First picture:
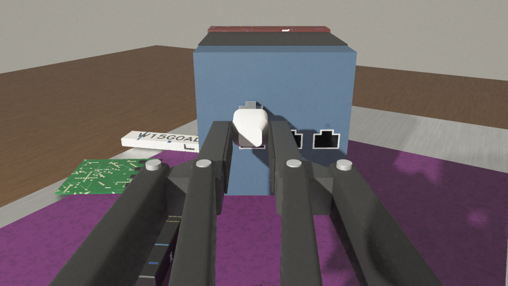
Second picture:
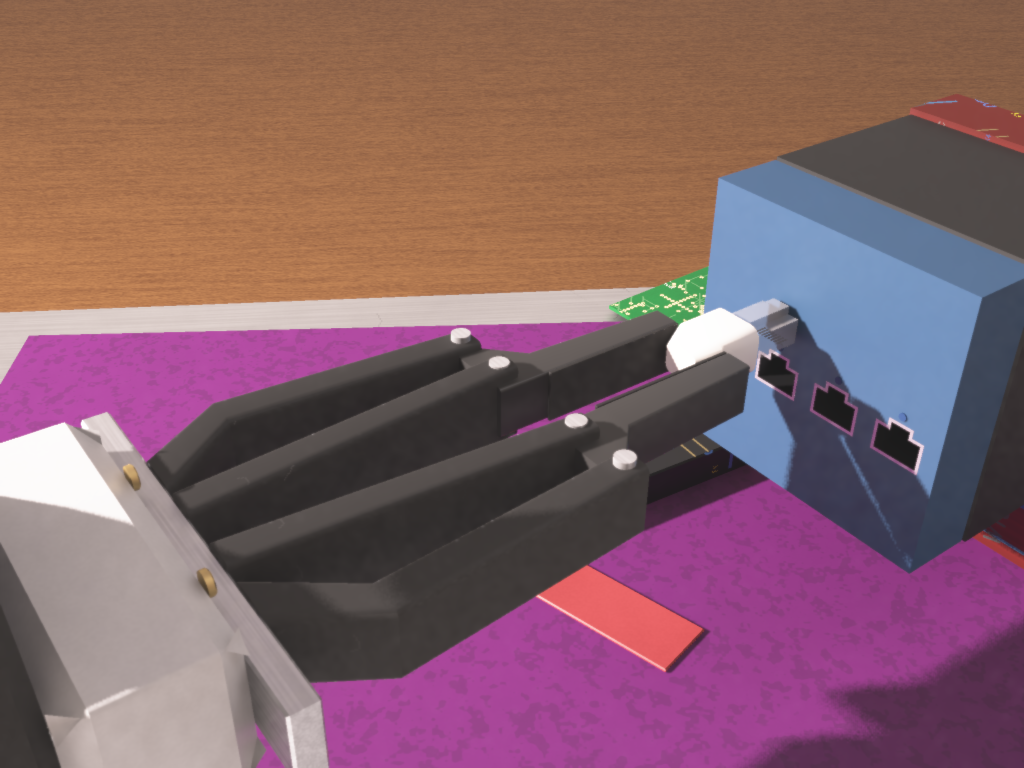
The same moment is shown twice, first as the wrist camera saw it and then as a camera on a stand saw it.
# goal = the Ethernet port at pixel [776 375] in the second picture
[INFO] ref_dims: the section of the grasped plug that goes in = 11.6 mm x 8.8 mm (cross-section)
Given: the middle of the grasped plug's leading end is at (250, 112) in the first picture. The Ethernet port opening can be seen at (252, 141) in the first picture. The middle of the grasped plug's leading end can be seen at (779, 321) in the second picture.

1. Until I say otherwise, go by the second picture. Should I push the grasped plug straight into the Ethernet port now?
Not yet. Move the grasped plug 12.1 mm down in the image and 10.5 mm farther from the camera. Then push it straight in.
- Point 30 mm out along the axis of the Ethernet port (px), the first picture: (251, 167)
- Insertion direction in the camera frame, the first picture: [0.00, -0.38, 0.92]
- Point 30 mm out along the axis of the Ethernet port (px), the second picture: (690, 414)
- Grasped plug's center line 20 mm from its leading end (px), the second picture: (721, 345)
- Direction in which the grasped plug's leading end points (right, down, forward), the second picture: [0.81, -0.32, 0.50]
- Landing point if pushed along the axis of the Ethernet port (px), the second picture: (782, 319)
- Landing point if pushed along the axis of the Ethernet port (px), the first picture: (250, 111)

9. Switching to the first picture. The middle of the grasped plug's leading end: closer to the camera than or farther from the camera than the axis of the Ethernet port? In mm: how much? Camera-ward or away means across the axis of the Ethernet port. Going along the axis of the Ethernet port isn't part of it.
16.0 mm closer

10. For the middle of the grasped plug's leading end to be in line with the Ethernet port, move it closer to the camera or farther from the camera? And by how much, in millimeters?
16.0 mm farther
